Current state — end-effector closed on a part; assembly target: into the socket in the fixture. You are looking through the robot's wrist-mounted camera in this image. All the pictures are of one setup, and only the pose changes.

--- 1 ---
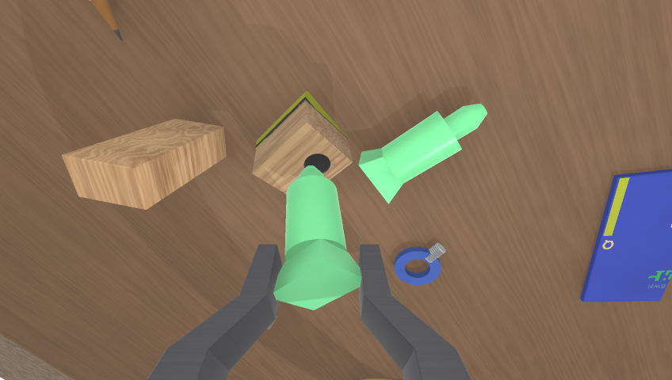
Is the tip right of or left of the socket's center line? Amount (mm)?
Left, 4.6 mm

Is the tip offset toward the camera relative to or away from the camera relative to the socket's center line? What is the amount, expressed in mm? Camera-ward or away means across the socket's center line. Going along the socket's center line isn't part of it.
Toward, 0.4 mm
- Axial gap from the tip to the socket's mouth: 5.3 mm

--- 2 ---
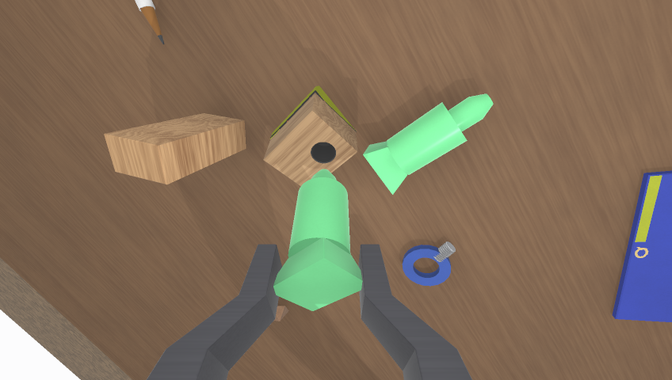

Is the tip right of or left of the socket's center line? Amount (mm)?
Right, 1.5 mm

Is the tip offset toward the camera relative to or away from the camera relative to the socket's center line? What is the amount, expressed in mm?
Away, 3.8 mm
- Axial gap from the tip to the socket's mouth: 17.3 mm

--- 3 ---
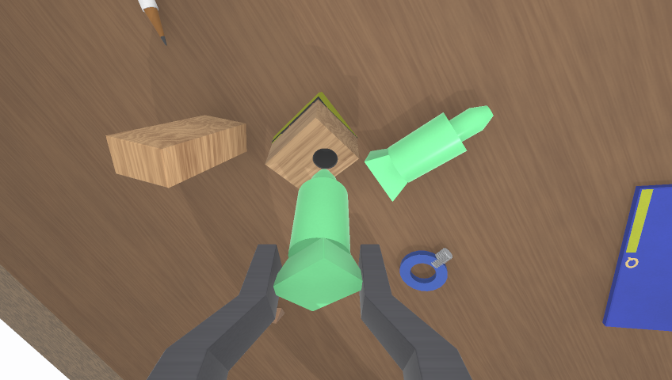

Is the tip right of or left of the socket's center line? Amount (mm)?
0.0 mm

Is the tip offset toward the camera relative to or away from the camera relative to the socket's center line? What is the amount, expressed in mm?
0.0 mm
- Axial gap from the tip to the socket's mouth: 15.9 mm

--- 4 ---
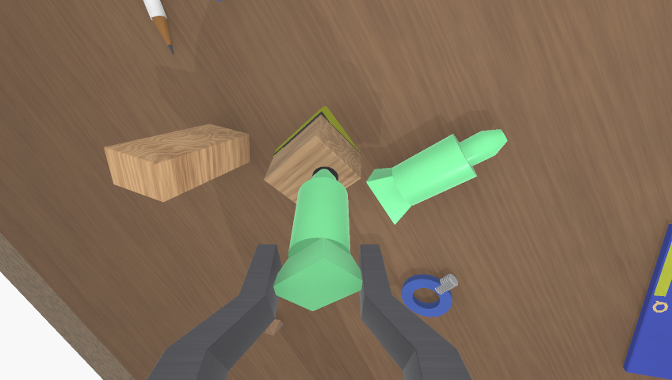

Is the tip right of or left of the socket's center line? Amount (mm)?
Left, 1.0 mm

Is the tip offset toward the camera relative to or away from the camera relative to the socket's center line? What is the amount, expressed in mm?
Toward, 4.2 mm
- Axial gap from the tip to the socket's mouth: 1.8 mm

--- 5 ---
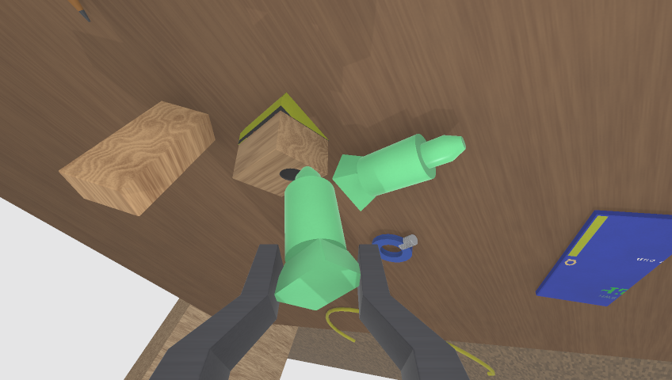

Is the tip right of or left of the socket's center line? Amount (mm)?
Right, 9.1 mm

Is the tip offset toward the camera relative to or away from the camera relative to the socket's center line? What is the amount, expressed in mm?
Toward, 11.9 mm
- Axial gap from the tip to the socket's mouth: 2.9 mm

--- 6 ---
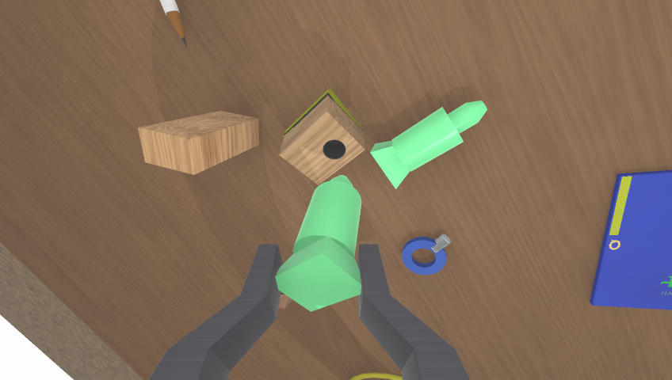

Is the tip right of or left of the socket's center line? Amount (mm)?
Right, 5.3 mm

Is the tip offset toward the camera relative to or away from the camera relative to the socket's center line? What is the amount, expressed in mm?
Toward, 0.1 mm
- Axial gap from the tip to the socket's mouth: 35.1 mm

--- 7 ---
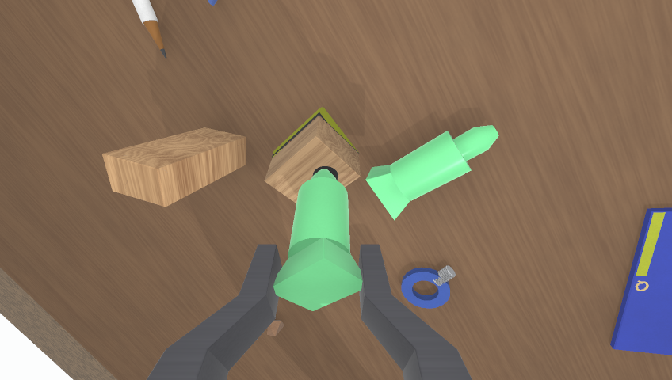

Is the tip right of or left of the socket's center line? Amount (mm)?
Left, 1.0 mm

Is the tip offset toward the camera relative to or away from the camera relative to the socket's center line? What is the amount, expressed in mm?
Toward, 6.2 mm
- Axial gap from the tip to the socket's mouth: 5.0 mm

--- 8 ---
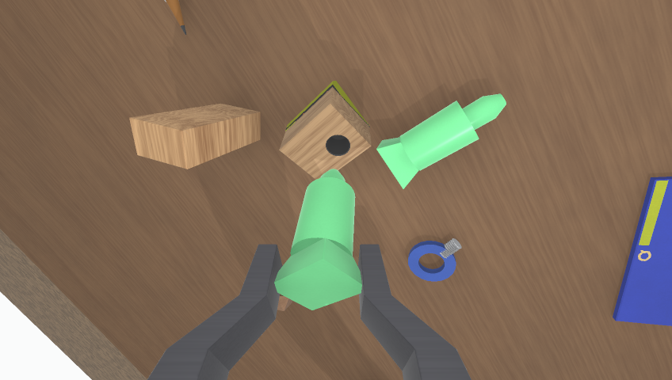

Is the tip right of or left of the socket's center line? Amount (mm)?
Left, 1.7 mm

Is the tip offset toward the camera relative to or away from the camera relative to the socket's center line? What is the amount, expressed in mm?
Away, 4.5 mm
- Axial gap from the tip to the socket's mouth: 25.4 mm
